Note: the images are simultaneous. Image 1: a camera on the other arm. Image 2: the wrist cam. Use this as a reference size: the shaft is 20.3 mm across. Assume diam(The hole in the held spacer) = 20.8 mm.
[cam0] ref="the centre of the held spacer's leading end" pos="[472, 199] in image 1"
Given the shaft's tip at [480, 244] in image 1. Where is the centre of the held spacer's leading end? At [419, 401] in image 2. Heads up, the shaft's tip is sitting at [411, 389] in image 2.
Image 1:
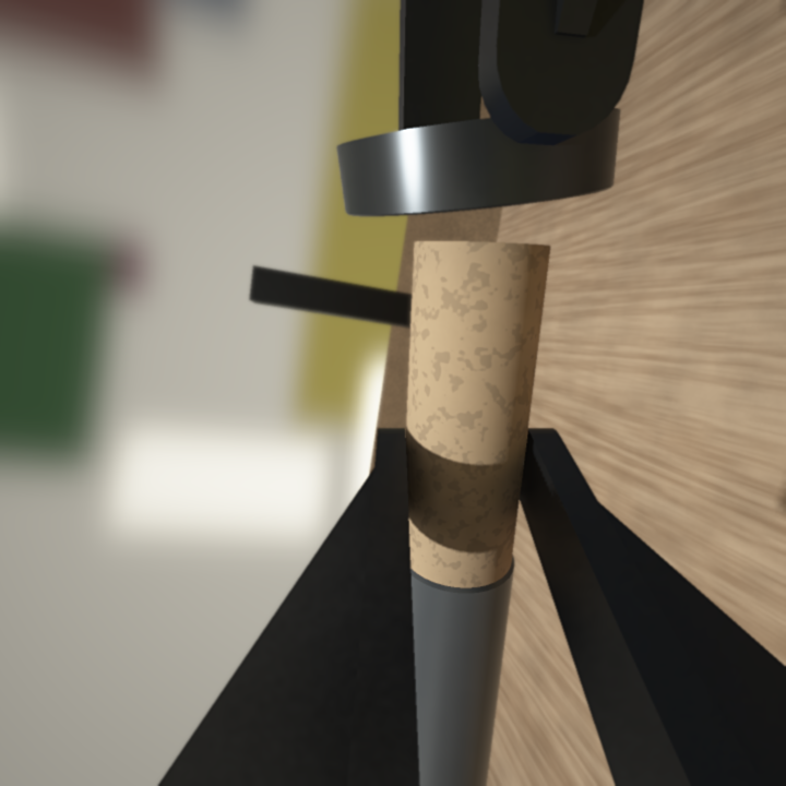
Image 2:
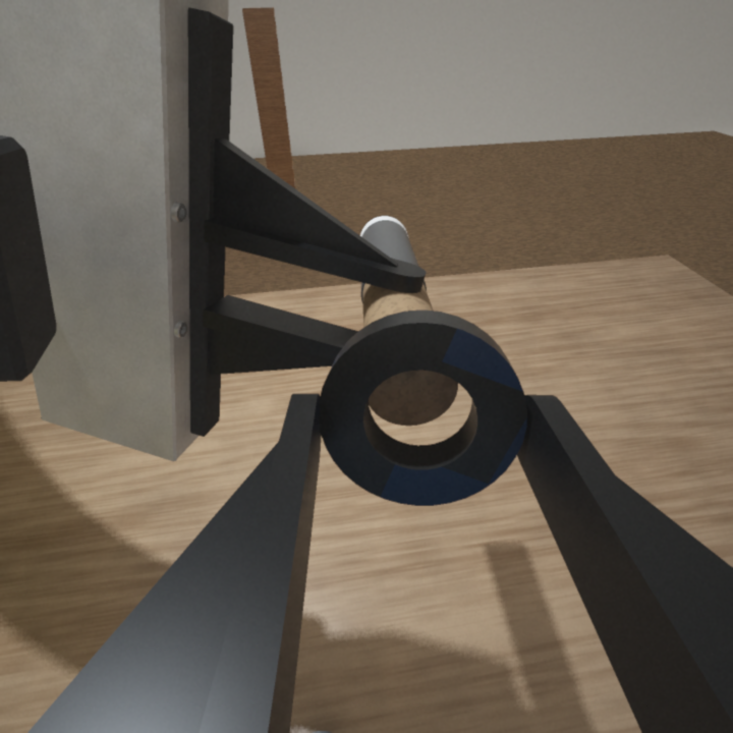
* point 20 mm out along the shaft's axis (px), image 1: [493, 93]
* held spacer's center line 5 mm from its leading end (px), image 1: [471, 161]
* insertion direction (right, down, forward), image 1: [-0.03, 0.96, 0.29]
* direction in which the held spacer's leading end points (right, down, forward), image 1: [0.10, 0.90, 0.43]
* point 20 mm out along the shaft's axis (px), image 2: [423, 453]
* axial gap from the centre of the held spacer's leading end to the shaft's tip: 6.3 mm
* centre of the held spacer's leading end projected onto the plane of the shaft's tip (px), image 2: [415, 383]
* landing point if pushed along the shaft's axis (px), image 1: [469, 243]
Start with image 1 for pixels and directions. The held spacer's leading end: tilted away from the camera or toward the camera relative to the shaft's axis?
away
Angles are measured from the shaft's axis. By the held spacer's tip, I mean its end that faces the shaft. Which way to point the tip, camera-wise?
Toward the camera.
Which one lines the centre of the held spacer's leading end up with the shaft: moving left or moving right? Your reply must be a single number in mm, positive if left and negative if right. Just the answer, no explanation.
-1.7
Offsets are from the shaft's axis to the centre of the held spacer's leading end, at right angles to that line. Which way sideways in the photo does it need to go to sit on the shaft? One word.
right
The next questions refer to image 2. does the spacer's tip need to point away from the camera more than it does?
no
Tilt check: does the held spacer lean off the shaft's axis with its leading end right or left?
right
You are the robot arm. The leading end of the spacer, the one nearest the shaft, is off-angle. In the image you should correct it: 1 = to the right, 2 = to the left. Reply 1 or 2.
2
